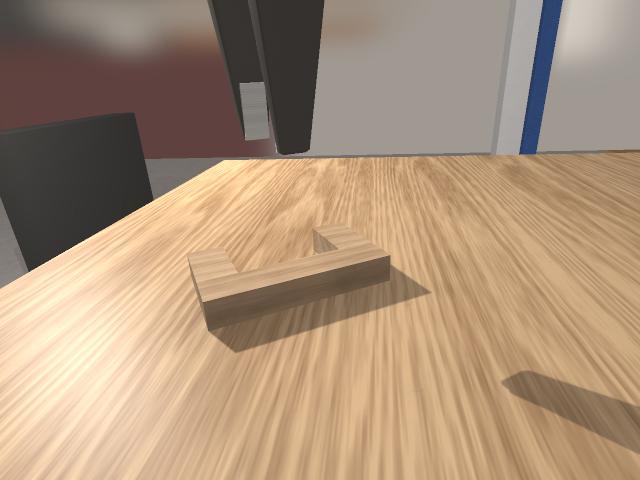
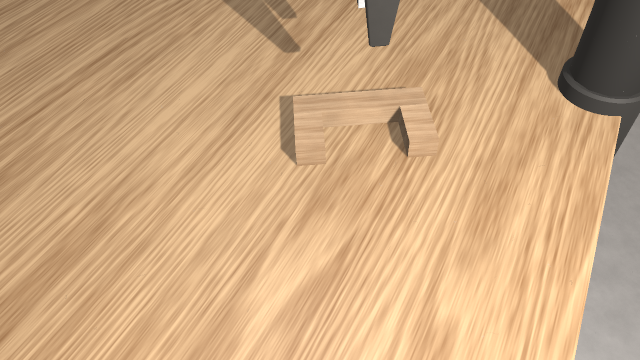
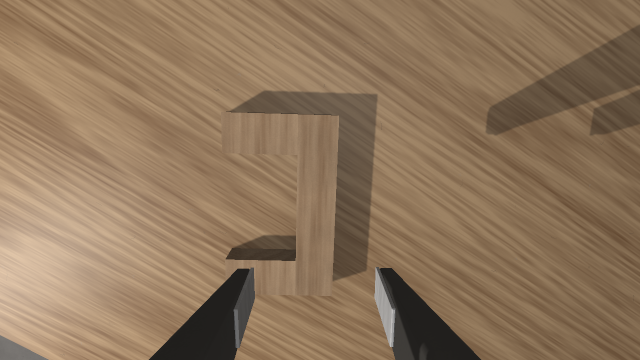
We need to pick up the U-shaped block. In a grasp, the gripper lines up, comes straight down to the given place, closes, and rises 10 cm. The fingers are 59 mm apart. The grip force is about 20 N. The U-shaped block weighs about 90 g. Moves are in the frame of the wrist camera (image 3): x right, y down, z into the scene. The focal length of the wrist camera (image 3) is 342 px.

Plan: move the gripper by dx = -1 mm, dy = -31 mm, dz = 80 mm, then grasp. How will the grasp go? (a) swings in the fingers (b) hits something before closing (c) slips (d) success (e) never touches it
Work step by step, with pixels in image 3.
Open fingertips: (273, 206) and (355, 206)
Their height above the table: 25 mm
Way in: clear.
Between the pads: nothing. They close 3 mm short of it.
Answer: e
